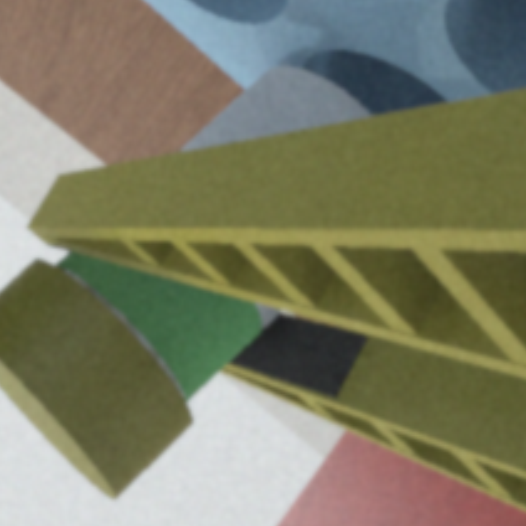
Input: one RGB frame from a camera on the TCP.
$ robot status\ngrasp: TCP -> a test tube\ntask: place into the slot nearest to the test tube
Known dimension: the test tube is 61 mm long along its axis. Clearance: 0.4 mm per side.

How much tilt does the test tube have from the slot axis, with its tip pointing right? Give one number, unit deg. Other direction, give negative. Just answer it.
8

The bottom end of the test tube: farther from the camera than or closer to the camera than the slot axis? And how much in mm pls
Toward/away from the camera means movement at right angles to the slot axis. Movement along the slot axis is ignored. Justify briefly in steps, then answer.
Tip at [332, 131], slot at [384, 117]
Gap along the axis ≈ 3.8 mm
Pushed straight in, it lands at [347, 113]
Its miss has a component of 17.3 px farther from the camera
Scale that way ≈ 3.3 px/mm
Offset = 17.3 / 3.3 = 5.2 mm
=> farther, 5.2 mm
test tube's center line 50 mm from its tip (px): [91, 359]
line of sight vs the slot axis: 62°
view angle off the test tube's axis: 63°
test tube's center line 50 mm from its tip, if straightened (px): [129, 394]
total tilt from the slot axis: 8°
